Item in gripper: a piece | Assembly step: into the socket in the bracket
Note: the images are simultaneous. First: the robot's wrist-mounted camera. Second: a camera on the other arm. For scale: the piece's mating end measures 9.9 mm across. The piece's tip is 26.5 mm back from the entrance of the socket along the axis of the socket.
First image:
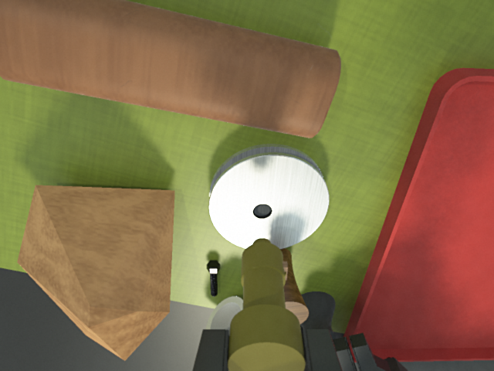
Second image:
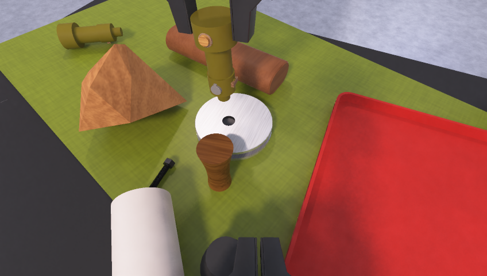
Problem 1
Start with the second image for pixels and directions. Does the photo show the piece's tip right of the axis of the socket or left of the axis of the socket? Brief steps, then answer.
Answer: Tip at (224, 97), socket at (228, 120)
Gap along the axis ≈ 26.5 mm
Pushed straight in, it lands at (225, 119)
Its miss has a component of 2.7 px left
Scale that way ≈ 1.16 px/mm
Offset = 2.7 / 1.16 = 2.3 mm
Answer: left
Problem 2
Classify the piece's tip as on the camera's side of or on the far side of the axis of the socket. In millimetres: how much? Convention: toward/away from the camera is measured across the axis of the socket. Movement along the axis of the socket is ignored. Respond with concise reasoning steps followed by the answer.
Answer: The second image: tip at (224, 97), socket at (228, 120)
The first image: tip at (261, 244), socket at (262, 211)
Let g be the gap along the axis, d the offset away from the second image's camera, and s the offset to the right in the second image
s ≈ -2.4 mm
In the second image it looks 18.2 mm out along the axis: 0.65 g + 0.76 d + 0.01 s = 18.2
In the first image it looks 16.4 mm out along the axis: 0.63 g - 0.74 d - 0.24 s = 16.4
Solving: g = 26.6 mm, d = 1.2 mm
Answer: 1.2 mm to the far side
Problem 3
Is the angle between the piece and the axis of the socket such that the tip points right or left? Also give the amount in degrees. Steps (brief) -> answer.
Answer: Tip at (224, 97)
50 mm back along its center line: (216, 37)
If it were straight, that would be at (219, 39)
The difference has a component of 3.3 px left
At about 1.59 px/mm, that's 3.3 / 1.59 = 2.1 mm
Its tail end leans asin(2.1 / 50) = 2° that way, so its tip points right
Answer: 2 degrees right
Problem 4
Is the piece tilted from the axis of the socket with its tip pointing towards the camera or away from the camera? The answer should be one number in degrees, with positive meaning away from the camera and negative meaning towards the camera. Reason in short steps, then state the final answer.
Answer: If it were straight, the piece would be seen about 46° from end-on
It's seen about 49° from end-on
Its tail end leans 49 - 46 = 3° away from the camera, so its tip points towards the camera
Answer: -3
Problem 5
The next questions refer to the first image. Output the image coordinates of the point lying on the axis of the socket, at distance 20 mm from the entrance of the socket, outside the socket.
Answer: (265, 235)
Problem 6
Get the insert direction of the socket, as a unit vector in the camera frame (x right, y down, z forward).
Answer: [-0.05, -0.57, 0.82]
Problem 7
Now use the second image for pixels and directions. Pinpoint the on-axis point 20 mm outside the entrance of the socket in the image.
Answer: (227, 104)
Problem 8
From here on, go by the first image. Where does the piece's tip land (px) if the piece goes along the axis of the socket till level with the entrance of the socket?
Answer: (257, 211)
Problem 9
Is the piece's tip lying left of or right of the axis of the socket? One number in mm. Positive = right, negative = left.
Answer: -2.6
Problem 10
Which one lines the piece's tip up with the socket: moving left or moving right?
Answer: right
